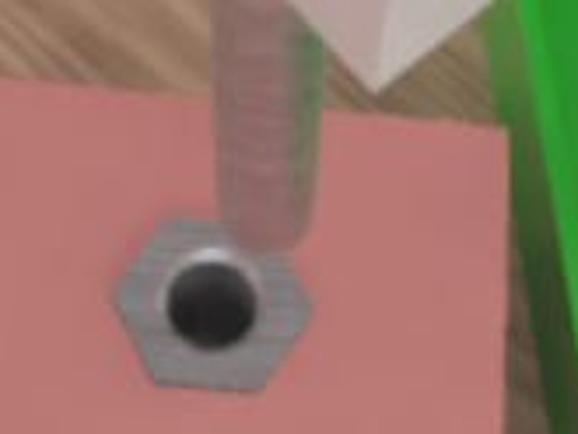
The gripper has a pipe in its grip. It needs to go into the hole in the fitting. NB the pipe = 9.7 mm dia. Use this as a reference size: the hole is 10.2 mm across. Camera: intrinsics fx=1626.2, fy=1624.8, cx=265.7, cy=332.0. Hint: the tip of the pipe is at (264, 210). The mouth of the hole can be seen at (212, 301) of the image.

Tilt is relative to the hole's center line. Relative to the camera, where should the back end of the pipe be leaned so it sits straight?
Toward the camera
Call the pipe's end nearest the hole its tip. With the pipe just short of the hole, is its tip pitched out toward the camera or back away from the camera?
Out toward the camera
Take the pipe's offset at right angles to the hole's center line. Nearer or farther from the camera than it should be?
farther
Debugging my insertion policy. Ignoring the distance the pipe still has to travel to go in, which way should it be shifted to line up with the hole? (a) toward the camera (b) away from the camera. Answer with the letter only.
a
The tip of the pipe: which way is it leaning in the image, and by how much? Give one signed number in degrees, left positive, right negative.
-5°
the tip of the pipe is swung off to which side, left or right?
right
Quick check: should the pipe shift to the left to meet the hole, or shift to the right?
It should shift to the left.
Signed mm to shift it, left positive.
3 mm
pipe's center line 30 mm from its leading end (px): (269, 32)
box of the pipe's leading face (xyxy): [215, 167, 314, 255]
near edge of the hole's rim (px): (203, 344)
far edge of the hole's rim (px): (221, 258)
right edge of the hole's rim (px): (258, 310)
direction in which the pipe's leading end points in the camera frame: [-0.01, 0.41, 0.91]
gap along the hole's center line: 22 mm
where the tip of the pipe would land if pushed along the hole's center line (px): (246, 292)
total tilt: 6°
